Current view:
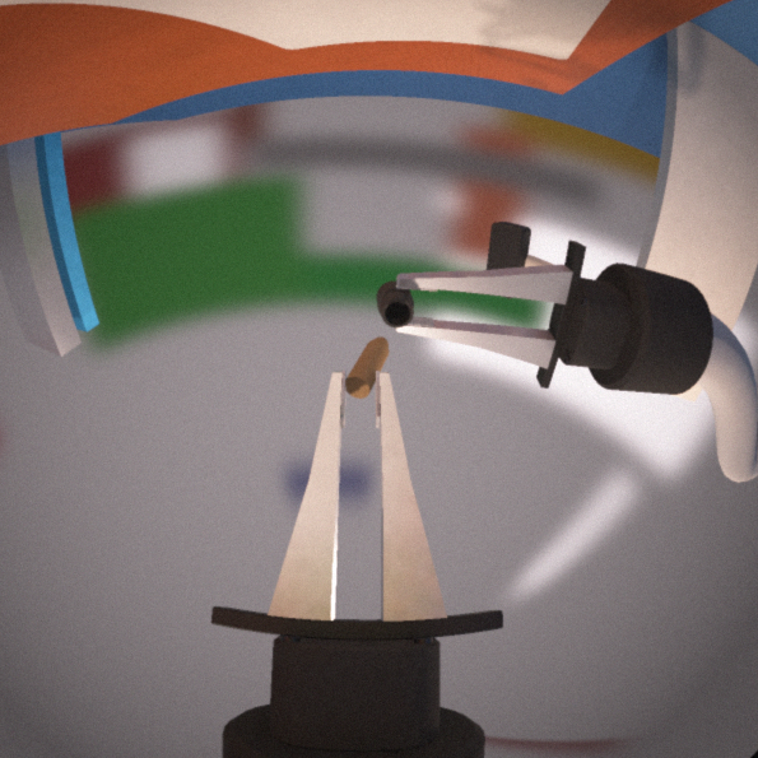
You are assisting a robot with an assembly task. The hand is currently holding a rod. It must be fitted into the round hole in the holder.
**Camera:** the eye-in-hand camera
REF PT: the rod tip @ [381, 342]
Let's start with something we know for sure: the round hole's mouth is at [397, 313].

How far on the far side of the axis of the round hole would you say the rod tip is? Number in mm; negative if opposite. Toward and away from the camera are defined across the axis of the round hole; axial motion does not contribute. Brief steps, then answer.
Tip at [381, 342], round hole at [397, 313]
Gap along the axis ≈ 14.3 mm
Pushed straight in, it lands at [380, 329]
Its miss has a component of 12.4 px away from the camera
Scale that way ≈ 1.82 px/mm
Offset = 12.4 / 1.82 = 6.8 mm
So: 6.8
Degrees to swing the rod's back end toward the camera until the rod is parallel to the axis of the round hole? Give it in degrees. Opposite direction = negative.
1
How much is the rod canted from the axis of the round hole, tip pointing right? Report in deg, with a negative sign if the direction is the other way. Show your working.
Tip at [381, 342]
30 mm back along its center line: [360, 381]
If it were straight, that would be at [385, 379]
The difference has a component of 25.6 px left
At about 2.52 px/mm, that's 25.6 / 2.52 = 10.2 mm
Its back end leans asin(10.2 / 30) = 20° that way, so its tip points right
So: 20
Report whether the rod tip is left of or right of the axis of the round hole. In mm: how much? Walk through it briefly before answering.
Tip at [381, 342], round hole at [397, 313]
Gap along the axis ≈ 14.3 mm
Pushed straight in, it lands at [380, 329]
Its miss has a component of 20.0 px left
Scale that way ≈ 2.01 px/mm
Offset = 20.0 / 2.01 = 10.0 mm
So: left, 10.0 mm
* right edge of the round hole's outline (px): [410, 311]
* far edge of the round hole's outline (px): [399, 325]
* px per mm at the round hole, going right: 2.0
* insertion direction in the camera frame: [0.03, -0.55, 0.84]
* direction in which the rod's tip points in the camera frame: [0.36, -0.58, 0.73]
